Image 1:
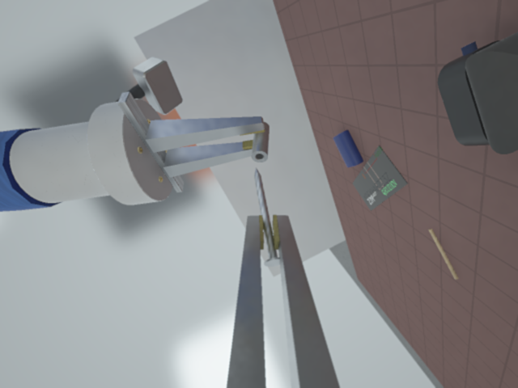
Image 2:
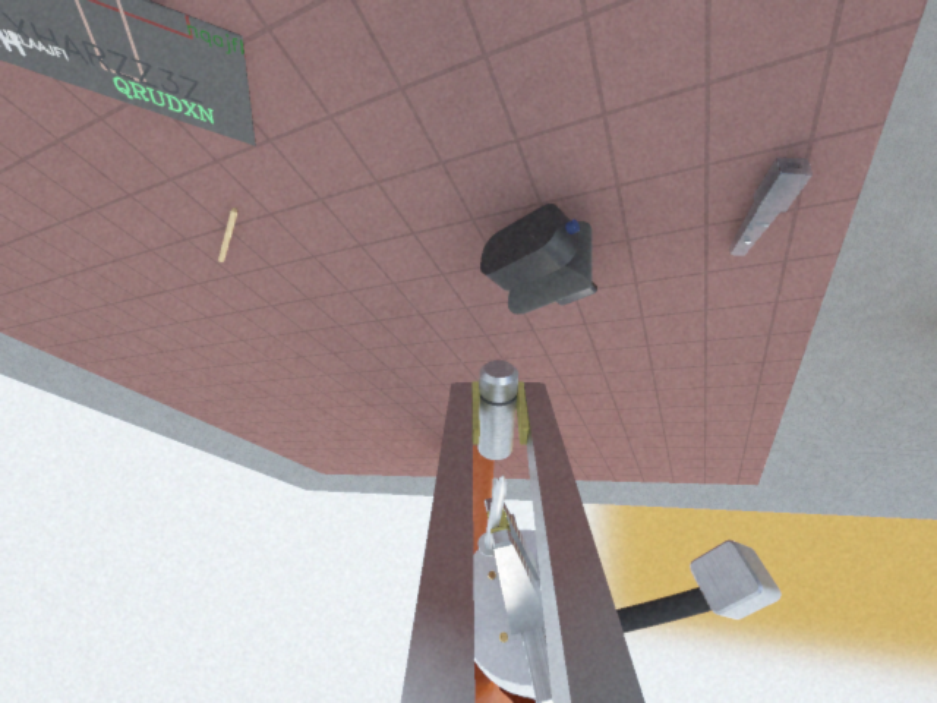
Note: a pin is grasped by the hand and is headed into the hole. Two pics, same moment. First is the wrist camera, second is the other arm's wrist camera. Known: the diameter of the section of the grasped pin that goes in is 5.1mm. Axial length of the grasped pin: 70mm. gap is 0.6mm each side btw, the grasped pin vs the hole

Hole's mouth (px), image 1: (259, 156)
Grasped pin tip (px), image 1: (256, 168)
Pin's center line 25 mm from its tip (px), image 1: (261, 196)
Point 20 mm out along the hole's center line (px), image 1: (257, 177)
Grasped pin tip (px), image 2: (503, 475)
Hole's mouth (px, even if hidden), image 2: (495, 446)
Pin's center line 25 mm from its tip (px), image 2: (497, 504)
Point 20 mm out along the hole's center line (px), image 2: (493, 483)
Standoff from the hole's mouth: 14.1 mm
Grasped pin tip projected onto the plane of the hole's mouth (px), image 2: (504, 449)
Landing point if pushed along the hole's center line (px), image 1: (257, 153)

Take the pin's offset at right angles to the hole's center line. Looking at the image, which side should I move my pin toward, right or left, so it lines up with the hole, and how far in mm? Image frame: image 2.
Left, 3.5 mm

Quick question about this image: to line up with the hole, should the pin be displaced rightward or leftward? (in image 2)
It should be displaced leftward.

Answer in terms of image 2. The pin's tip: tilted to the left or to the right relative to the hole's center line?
Right

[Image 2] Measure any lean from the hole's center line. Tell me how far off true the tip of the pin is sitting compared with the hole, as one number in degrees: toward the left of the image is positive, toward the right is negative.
-3°

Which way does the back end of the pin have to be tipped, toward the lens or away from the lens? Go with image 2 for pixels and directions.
Toward the lens

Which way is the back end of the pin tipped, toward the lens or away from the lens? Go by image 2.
Away from the lens

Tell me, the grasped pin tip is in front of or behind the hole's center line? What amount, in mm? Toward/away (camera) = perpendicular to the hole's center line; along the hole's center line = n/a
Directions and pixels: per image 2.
0.9 mm in front

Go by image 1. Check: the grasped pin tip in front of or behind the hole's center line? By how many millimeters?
3.1 mm in front

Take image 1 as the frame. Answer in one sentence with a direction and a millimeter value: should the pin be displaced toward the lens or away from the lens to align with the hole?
It should be displaced 3.1 mm away from the lens.
